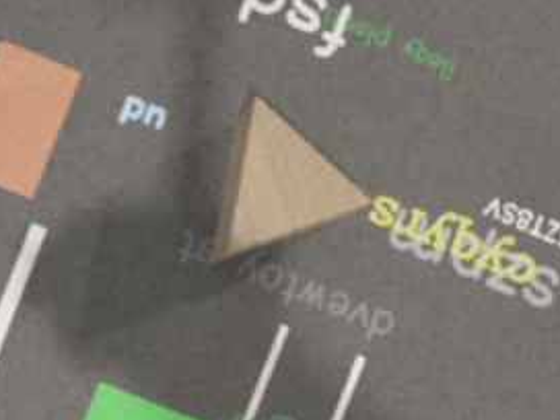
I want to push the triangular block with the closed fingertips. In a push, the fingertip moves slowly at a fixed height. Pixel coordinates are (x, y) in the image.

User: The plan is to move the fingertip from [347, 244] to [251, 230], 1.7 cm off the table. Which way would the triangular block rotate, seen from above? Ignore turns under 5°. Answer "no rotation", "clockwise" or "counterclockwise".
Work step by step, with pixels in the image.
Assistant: In the image, it goes mostly left.
The center of mass is at [273, 192].
The push's line passes below the center of mass.
Pushing left, below the center of mass, turns it clockwise.
Answer: clockwise
